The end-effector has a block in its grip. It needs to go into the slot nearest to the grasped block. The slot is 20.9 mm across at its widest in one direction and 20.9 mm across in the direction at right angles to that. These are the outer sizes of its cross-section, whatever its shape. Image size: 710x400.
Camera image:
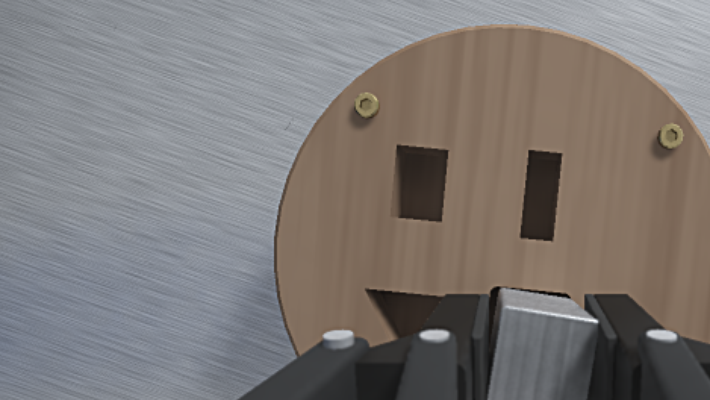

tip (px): [530, 330]
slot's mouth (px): [527, 330]
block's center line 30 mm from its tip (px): [541, 357]
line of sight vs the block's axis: 11 deg
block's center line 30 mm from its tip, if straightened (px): [536, 354]
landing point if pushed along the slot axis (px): [530, 330]
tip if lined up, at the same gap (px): [527, 330]

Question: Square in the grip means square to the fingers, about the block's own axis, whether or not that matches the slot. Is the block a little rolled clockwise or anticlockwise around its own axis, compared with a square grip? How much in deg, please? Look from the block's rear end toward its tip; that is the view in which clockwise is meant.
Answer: clockwise, 9 deg

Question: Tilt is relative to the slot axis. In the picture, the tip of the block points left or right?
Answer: left

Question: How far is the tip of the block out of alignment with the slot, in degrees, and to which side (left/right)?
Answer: 2 degrees, left
